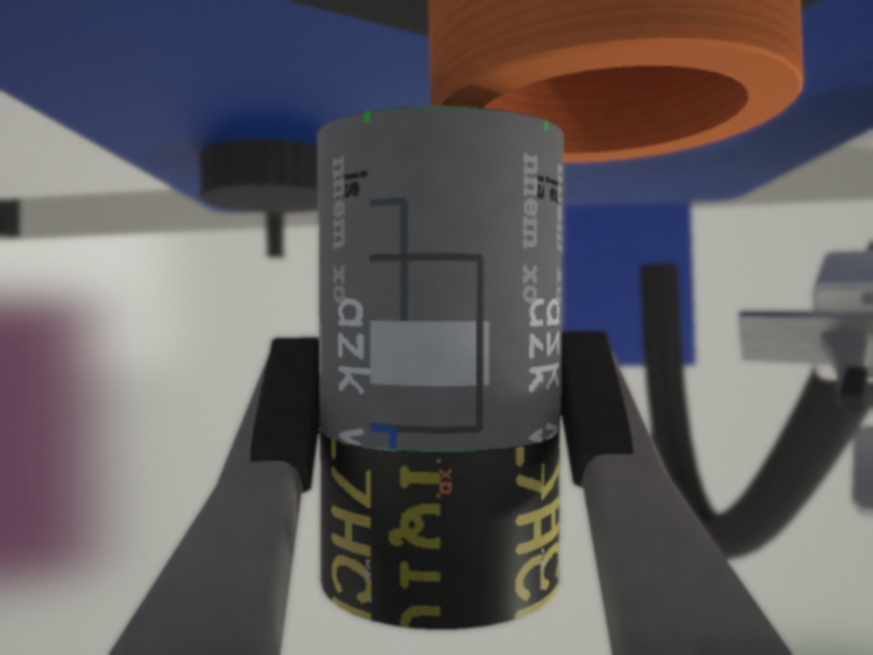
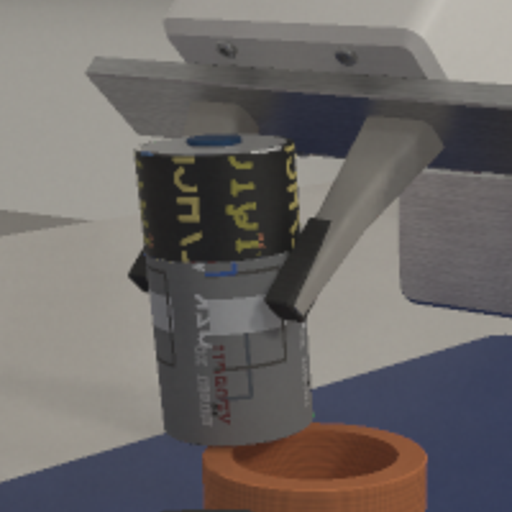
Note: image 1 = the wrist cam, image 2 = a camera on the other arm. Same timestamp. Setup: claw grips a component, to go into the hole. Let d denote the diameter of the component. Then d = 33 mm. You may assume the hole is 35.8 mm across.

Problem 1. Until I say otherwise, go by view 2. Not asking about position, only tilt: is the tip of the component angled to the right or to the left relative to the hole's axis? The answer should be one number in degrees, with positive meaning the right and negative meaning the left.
4
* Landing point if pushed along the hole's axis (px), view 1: [440, 119]
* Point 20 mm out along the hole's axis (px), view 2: [315, 362]
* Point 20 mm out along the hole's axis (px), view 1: [610, 262]
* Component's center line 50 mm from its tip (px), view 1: [439, 499]

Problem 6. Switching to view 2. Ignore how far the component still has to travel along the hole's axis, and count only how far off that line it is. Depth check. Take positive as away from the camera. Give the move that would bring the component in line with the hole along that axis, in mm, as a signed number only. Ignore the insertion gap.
-16

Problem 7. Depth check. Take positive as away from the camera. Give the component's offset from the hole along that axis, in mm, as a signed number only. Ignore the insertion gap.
+16
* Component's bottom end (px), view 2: [239, 422]
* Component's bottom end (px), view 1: [440, 136]
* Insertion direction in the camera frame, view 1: [-0.02, -1.00, 0.03]
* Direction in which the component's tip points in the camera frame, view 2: [0.03, 0.93, 0.37]
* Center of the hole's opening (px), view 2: [315, 453]
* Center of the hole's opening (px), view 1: [606, 117]
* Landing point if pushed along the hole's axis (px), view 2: [239, 432]
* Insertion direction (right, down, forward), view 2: [-0.03, 0.95, 0.32]

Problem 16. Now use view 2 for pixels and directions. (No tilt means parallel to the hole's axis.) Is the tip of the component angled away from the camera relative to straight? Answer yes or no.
yes

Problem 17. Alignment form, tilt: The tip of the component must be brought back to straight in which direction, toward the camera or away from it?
The tip must be brought back 2° toward the camera.
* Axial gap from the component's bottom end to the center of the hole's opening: 2 mm
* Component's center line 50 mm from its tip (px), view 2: [219, 197]

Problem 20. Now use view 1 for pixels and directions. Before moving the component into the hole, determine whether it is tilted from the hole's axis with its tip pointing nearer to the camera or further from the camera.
Nearer
